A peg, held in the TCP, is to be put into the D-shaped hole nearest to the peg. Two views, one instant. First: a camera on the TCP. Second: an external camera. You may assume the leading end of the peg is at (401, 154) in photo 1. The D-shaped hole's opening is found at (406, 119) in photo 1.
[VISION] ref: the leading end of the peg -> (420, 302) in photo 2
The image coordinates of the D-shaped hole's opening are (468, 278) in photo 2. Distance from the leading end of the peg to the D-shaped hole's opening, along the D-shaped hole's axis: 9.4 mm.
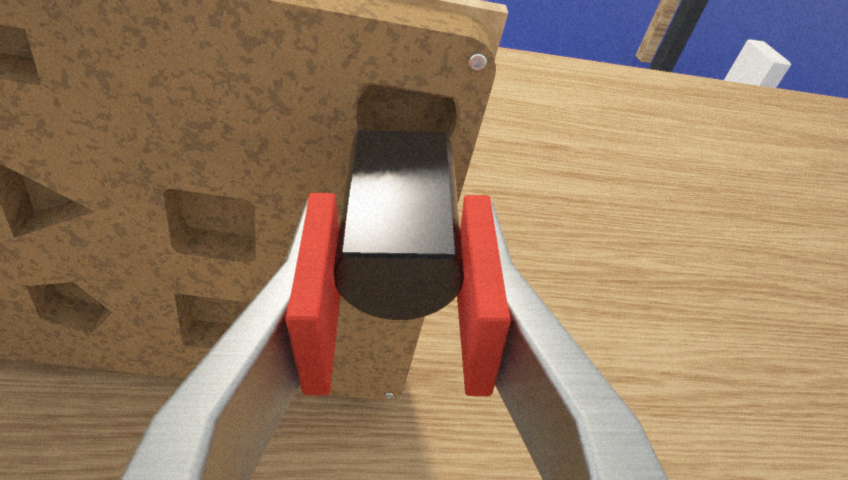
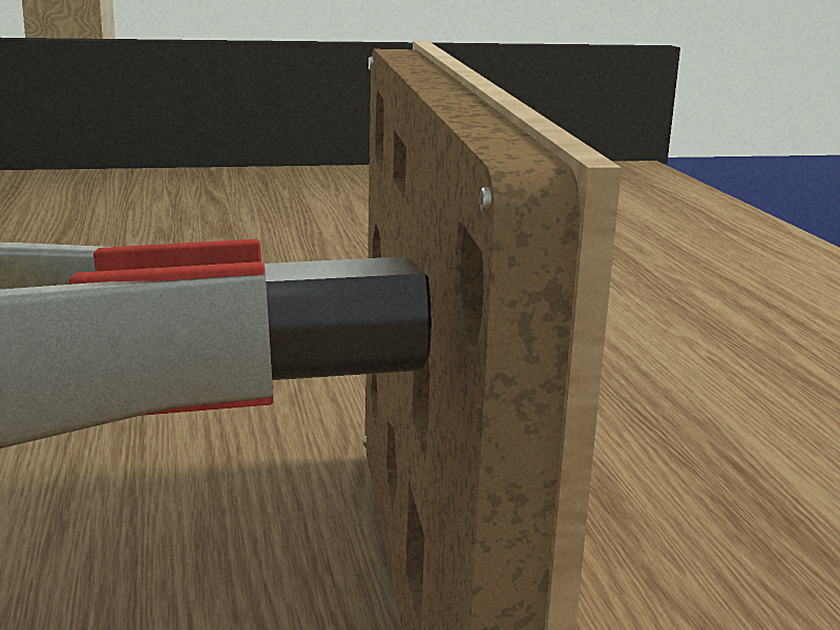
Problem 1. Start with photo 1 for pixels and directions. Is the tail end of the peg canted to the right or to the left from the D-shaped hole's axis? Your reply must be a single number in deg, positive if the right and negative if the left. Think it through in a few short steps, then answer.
Leading end at (401, 154)
30 mm back along its center line: (399, 233)
If it were straight, that would be at (397, 229)
The difference has a component of 2.3 px to the right
At about 4.5 px/mm, that's 2.3 / 4.5 = 0.5 mm
Its tail end leans asin(0.5 / 30) = 1° that way, so its leading end points to the left
Answer: 1
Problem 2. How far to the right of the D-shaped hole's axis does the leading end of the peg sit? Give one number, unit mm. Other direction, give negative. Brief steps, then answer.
Leading end at (401, 154), D-shaped hole at (406, 119)
Gap along the axis ≈ 9.4 mm
Pushed straight in, it lands at (402, 135)
Its miss has a component of 2.8 px to the left
Scale that way ≈ 3.69 px/mm
Offset = 2.8 / 3.69 = 0.8 mm
Answer: -0.8
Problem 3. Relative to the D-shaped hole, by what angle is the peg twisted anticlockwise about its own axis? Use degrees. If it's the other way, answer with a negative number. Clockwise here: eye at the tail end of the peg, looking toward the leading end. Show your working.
Across its leading end, its midline runs from (353, 153) to (449, 155)
Matched to the D-shaped hole, that would run from (353, 147) to (448, 161)
So it's rolled about 9° anticlockwise
Answer: 9
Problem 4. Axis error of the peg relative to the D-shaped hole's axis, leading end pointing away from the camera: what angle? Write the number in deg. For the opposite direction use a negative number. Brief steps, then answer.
If it were straight, the peg would be seen about 33° from end-on
It's seen about 35° from end-on
Its tail end leans 35 - 33 = 2° further from the camera, so its leading end points nearer to the camera
Answer: -2
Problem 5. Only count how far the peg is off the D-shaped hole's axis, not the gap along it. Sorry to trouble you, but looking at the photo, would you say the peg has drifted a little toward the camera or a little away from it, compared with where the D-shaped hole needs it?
away
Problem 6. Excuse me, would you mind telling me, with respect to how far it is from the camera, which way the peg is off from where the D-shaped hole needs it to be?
Too far from the camera
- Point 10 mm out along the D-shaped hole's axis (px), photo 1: (405, 139)
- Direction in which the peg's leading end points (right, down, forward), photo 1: [0.00, -0.70, 0.71]
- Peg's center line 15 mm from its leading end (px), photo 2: (344, 306)
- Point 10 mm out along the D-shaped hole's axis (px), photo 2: (417, 278)
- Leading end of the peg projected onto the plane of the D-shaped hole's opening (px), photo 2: (466, 301)
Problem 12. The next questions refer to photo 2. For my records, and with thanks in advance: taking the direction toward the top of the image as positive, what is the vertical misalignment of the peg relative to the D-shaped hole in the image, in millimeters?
-4.7 mm
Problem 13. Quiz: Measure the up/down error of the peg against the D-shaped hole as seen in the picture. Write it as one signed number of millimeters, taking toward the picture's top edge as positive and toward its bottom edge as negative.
-4.7 mm
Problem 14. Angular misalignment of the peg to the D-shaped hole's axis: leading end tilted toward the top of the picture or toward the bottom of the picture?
Up
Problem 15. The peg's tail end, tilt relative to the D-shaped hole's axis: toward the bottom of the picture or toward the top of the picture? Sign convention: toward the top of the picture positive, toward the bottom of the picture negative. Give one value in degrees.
-2
